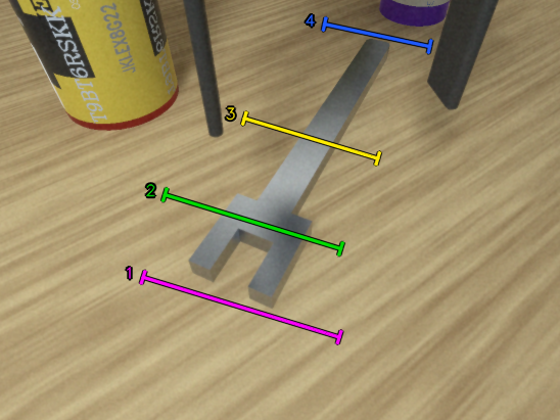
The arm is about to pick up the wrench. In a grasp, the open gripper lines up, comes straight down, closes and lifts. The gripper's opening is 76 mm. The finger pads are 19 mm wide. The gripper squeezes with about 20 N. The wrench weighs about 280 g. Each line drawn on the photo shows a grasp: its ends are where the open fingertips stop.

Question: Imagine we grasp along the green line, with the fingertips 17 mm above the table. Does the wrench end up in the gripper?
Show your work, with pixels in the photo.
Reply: Open fingertips: (164, 194) and (340, 248)
Way in: clear.
Between the pads: nothing. They close 8 mm short of it.
Answer: No
